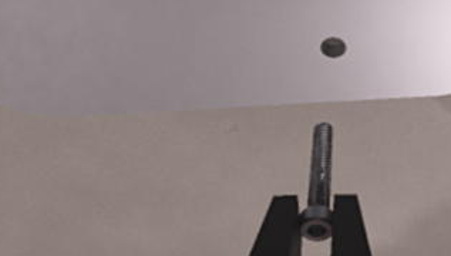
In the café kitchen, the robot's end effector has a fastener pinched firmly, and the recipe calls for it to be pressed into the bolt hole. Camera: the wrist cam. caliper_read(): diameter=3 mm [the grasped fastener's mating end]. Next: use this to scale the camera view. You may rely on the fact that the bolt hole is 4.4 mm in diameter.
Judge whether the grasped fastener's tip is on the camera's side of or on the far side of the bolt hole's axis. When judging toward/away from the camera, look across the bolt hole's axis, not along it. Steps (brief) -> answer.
Tip at (323, 129), bolt hole at (333, 47)
Gap along the axis ≈ 21.6 mm
Pushed straight in, it lands at (329, 40)
Its miss has a component of 7.3 px towards the camera
Scale that way ≈ 4.72 px/mm
Offset = 7.3 / 4.72 = 1.5 mm
Final answer: Camera's side

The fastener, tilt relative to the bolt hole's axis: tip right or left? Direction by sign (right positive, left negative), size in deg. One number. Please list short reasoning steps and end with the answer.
Tip at (323, 129)
10 mm back along its center line: (320, 181)
If it were straight, that would be at (320, 180)
The difference has a component of 0.2 px left
At about 7.47 px/mm, that's 0.2 / 7.47 = 0.0 mm
Its tail end leans asin(0.0 / 10) = 0° that way
Final answer: 0

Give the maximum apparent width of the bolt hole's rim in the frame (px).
26

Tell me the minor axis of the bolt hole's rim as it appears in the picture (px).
21

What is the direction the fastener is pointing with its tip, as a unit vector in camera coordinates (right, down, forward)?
[-0.01, -0.56, 0.83]

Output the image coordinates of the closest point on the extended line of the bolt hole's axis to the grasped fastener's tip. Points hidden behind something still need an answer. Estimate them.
(328, 137)
